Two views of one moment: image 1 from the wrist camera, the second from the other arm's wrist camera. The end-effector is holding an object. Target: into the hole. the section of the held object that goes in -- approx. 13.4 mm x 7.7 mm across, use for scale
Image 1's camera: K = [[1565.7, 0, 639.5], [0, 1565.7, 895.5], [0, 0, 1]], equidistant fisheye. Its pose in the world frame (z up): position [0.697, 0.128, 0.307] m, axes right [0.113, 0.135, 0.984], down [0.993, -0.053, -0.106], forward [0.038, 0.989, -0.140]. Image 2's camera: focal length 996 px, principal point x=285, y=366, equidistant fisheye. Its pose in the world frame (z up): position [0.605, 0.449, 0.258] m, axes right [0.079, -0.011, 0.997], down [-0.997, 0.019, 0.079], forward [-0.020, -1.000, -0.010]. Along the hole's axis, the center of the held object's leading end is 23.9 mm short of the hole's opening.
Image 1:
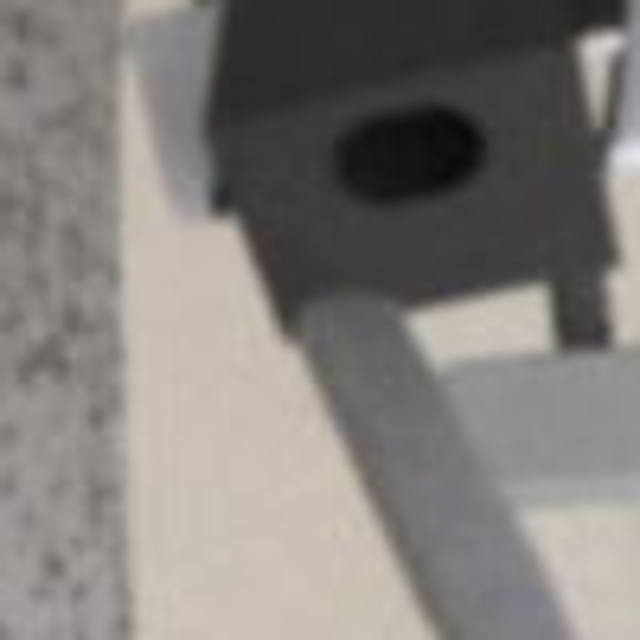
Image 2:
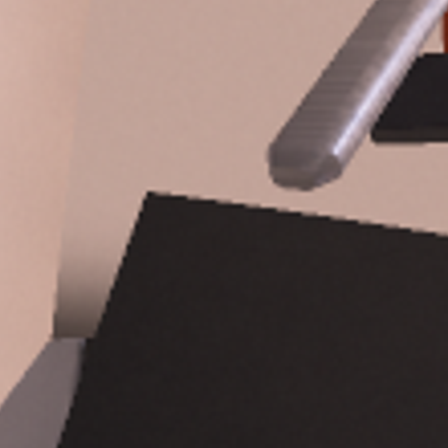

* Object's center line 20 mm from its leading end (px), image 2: x=345, y=100
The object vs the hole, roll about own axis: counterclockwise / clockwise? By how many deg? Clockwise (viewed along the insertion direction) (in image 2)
22° clockwise
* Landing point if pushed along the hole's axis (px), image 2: x=260, y=303
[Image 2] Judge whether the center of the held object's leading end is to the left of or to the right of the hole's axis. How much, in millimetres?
10.6 mm left
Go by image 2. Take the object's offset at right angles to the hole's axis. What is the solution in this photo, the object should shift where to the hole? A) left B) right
B
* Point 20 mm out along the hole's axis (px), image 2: x=352, y=226
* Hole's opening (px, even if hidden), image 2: x=331, y=333
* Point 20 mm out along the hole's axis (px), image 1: x=412, y=241
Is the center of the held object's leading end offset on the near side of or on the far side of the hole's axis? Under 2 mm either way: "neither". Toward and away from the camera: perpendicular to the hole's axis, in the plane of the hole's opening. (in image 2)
Near side
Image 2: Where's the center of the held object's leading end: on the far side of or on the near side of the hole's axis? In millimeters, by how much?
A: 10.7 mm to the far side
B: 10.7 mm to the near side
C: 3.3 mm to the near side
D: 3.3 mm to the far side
C
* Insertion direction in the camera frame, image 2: [-0.19, 0.83, -0.52]
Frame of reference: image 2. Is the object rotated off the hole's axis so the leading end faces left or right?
Left
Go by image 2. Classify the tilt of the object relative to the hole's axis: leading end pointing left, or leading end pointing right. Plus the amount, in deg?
15° left
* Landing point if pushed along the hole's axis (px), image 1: x=340, y=203
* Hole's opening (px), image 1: x=408, y=156
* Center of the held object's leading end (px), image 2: x=292, y=179
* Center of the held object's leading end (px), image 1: x=339, y=309
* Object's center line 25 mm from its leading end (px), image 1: x=400, y=427
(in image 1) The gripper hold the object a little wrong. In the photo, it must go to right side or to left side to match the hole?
Right side
